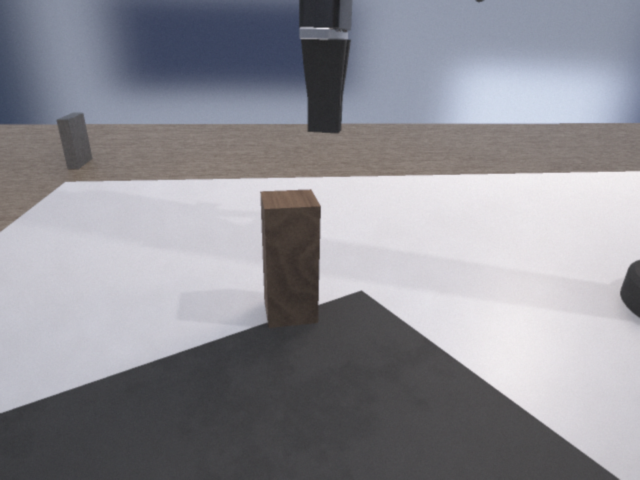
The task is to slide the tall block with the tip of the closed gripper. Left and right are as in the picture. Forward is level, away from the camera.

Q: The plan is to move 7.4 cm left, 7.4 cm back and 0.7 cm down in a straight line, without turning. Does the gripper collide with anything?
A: No
